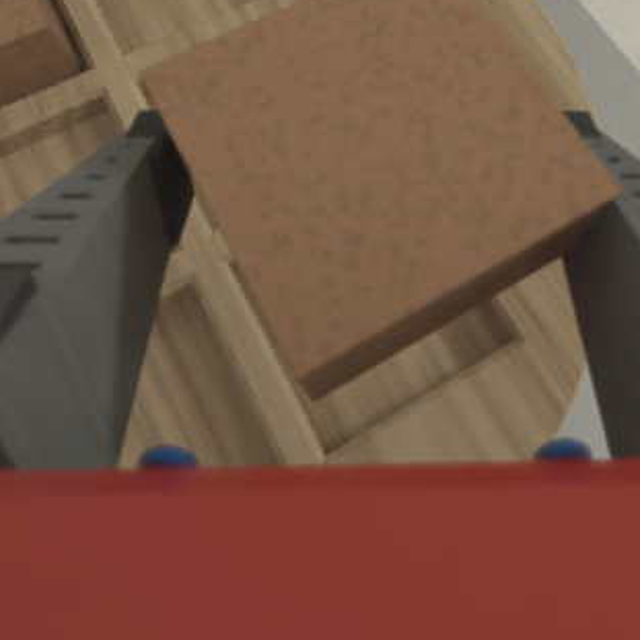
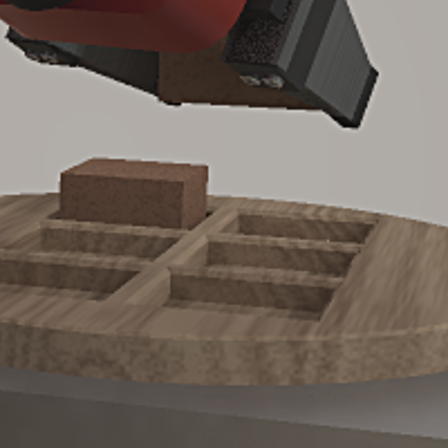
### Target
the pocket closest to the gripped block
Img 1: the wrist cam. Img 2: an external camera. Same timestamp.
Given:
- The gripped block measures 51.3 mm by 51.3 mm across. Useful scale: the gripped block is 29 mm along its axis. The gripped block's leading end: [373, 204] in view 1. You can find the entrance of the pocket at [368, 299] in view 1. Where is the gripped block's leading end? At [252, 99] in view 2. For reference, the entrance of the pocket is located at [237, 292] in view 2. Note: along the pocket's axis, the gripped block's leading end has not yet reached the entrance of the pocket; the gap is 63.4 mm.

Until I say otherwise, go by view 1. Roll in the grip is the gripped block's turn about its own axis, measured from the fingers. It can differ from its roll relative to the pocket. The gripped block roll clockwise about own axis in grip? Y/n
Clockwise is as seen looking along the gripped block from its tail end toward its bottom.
no
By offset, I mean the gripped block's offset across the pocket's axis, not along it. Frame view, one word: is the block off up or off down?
up
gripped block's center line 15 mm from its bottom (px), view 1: [373, 170]
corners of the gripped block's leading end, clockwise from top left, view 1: [187, 156], [419, 47], [566, 254], [314, 403]
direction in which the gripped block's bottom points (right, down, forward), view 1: [-0.03, 0.40, 0.92]
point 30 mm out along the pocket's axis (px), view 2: [241, 201]
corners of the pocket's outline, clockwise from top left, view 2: [131, 302], [170, 268], [336, 282], [313, 319]
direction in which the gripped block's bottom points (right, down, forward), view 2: [-0.03, 0.99, 0.14]
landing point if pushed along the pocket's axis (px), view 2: [243, 291]
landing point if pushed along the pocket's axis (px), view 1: [371, 290]
